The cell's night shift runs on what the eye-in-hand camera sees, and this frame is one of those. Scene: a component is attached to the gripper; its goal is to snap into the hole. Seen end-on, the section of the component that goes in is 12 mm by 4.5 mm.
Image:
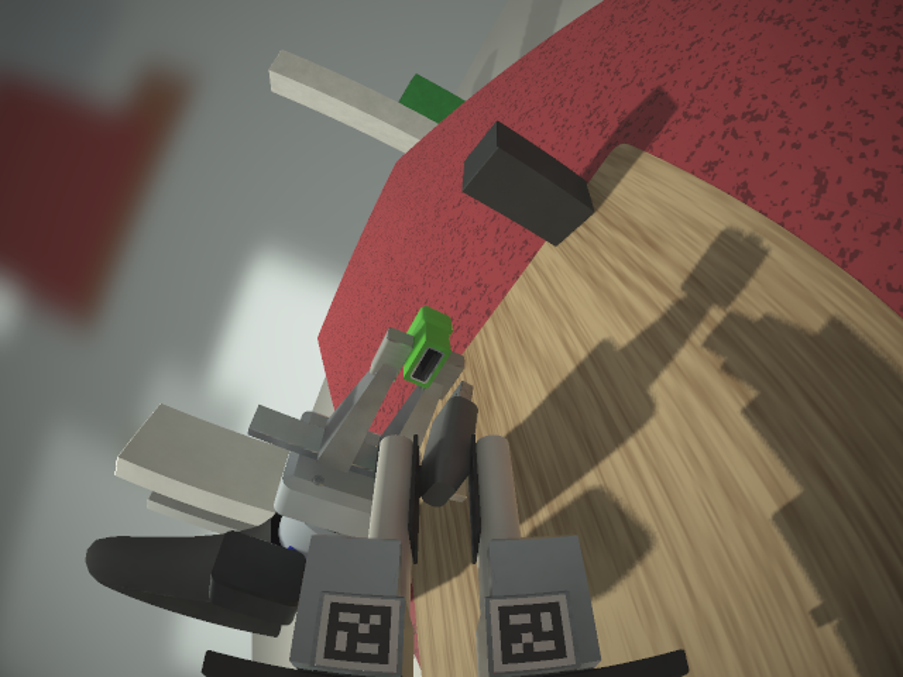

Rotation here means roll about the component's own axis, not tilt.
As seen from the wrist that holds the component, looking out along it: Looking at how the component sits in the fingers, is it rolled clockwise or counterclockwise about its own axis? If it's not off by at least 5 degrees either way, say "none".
clockwise
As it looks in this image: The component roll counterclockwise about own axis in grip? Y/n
no
